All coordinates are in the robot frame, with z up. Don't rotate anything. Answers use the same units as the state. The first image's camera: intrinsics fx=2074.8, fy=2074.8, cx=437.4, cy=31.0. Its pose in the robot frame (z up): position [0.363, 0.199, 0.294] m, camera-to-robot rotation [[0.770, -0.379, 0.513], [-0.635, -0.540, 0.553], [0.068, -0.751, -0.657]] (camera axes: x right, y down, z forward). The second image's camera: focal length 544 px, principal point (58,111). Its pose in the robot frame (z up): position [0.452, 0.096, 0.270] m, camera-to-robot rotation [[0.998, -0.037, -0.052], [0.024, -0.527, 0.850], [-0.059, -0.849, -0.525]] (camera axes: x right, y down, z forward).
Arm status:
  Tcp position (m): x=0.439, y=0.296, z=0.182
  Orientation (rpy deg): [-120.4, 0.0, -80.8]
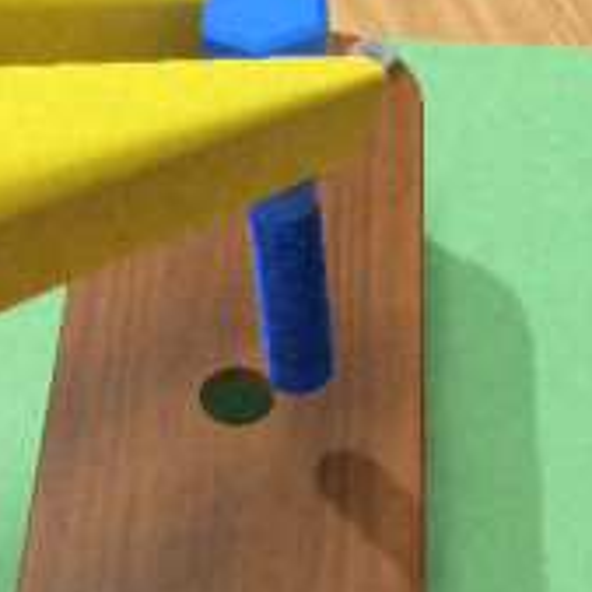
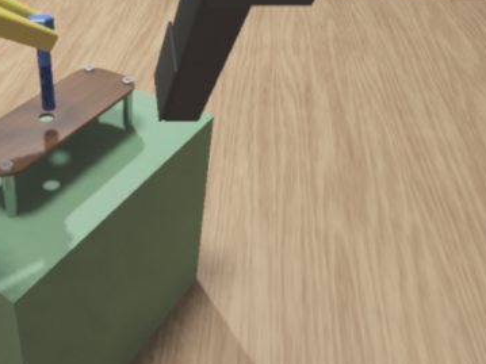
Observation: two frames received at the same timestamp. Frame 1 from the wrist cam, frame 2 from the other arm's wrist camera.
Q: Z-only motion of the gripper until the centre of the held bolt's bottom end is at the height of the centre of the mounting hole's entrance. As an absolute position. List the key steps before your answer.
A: Now at x=0.439, y=0.296, z=0.182
Move by x=0.000, y=0.000, z=-0.008
x: 0.439 + 0.000 = 0.439
y: 0.296 + 0.000 = 0.296
z: 0.182 - 0.008 = 0.174
Answer: x=0.439, y=0.296, z=0.174
